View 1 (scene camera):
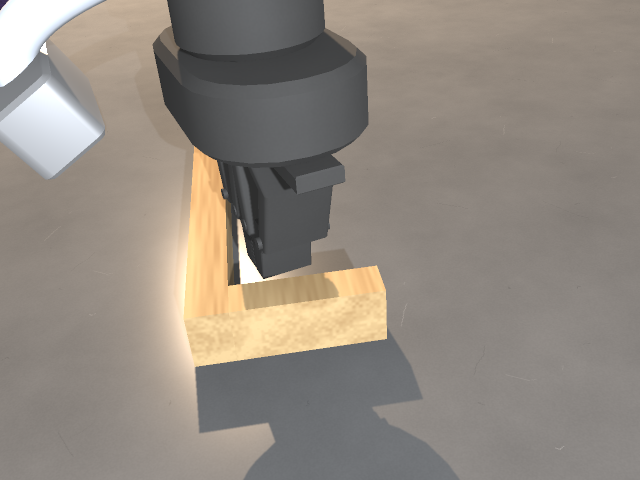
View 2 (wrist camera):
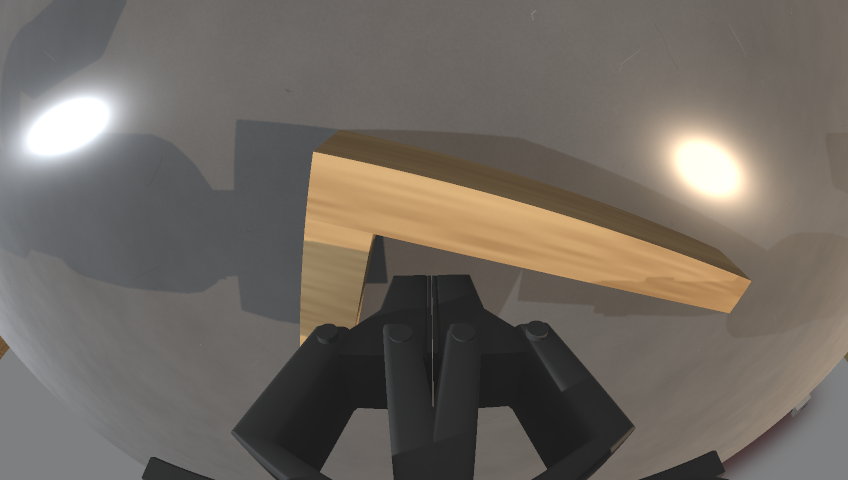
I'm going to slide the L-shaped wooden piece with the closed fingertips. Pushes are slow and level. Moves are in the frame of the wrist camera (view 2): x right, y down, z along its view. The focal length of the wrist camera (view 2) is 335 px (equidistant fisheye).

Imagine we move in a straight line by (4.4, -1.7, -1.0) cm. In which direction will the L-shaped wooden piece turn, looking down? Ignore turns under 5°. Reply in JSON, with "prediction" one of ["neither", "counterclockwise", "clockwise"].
{"prediction": "neither"}

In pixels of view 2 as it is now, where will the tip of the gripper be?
(599, 243)
